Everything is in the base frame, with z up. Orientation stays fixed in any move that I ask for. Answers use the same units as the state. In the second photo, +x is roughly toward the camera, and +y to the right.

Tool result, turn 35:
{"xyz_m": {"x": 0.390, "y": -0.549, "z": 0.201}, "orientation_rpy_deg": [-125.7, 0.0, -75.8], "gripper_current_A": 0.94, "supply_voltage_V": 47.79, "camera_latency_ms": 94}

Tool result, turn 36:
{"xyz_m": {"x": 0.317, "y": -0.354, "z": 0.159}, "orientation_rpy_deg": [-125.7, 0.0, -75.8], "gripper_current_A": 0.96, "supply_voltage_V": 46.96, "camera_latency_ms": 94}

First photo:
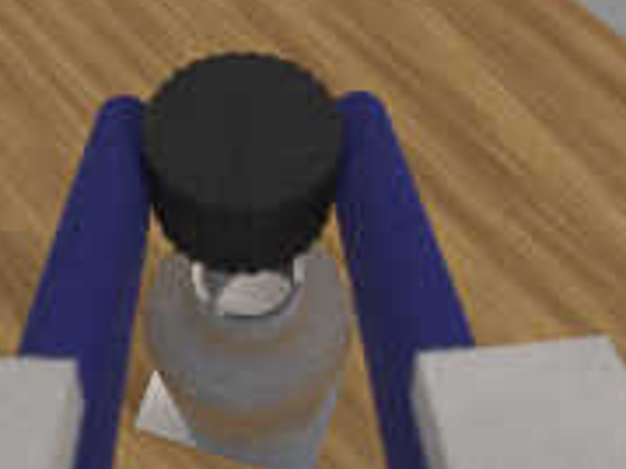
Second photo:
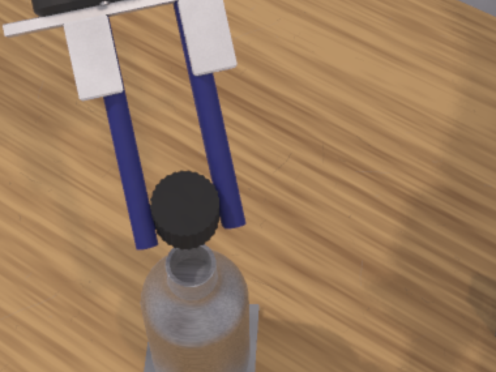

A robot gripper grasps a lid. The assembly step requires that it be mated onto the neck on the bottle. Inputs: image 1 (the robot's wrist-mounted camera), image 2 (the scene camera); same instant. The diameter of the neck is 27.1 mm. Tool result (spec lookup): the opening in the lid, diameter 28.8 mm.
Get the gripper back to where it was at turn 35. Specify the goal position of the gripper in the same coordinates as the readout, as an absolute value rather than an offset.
{"x": 0.390, "y": -0.549, "z": 0.201}

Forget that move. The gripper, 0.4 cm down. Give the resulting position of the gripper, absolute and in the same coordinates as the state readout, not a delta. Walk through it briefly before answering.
Now at {"x": 0.317, "y": -0.354, "z": 0.159}
Move by {"x": 0.000, "y": 0.000, "z": -0.004}
x: 0.317 + 0.000 = 0.317
y: -0.354 + 0.000 = -0.354
z: 0.159 - 0.004 = 0.155
Answer: {"x": 0.317, "y": -0.354, "z": 0.155}

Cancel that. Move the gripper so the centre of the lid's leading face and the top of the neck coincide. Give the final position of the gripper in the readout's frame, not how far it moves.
{"x": 0.319, "y": -0.354, "z": 0.112}

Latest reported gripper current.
0.96 A
